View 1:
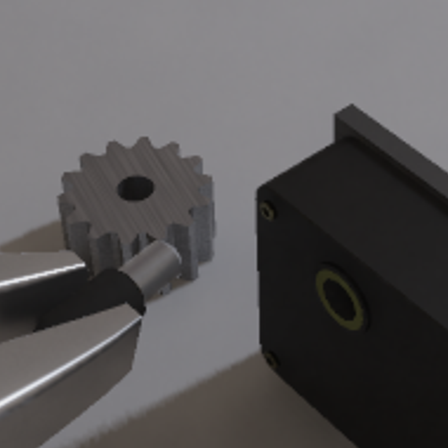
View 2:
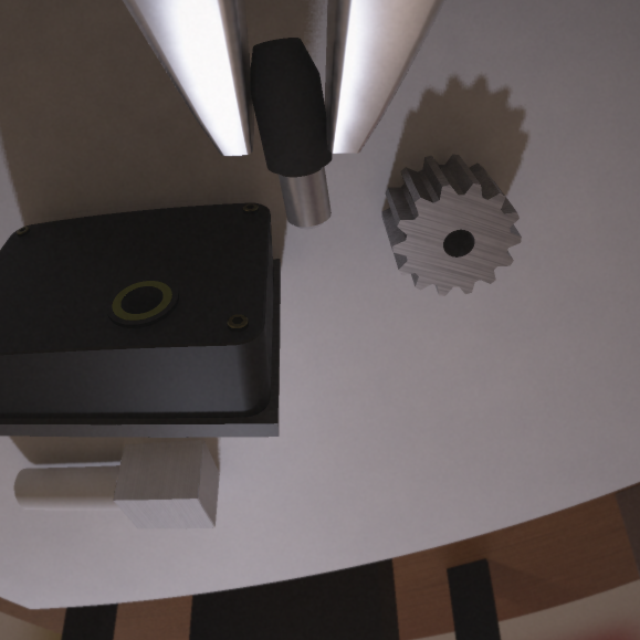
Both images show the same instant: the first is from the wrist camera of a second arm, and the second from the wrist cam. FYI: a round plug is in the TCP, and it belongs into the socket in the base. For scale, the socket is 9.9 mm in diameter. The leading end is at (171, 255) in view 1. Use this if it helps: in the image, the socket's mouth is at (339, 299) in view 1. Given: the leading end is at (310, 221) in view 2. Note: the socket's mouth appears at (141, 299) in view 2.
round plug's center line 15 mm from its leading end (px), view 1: (120, 295)
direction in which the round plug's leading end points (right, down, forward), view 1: [0.62, -0.53, 0.58]
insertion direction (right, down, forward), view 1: [0.73, -0.46, 0.51]
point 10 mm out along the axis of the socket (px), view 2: (131, 263)
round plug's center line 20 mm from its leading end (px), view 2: (294, 132)
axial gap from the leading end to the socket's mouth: 14.3 mm
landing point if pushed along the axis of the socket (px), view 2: (309, 275)
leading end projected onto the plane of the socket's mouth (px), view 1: (223, 223)

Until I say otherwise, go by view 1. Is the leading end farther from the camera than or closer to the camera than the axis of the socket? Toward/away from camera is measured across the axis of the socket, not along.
farther

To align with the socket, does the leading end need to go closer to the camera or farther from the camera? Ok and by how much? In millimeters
27.4 mm closer

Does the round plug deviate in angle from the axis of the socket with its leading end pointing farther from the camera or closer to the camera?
farther

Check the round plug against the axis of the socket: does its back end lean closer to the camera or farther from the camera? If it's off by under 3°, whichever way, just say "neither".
closer

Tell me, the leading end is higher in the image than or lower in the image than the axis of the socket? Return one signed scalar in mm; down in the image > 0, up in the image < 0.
-26.6

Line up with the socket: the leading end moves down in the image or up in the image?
down

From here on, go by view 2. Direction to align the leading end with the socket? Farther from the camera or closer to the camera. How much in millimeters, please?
0.1 mm closer
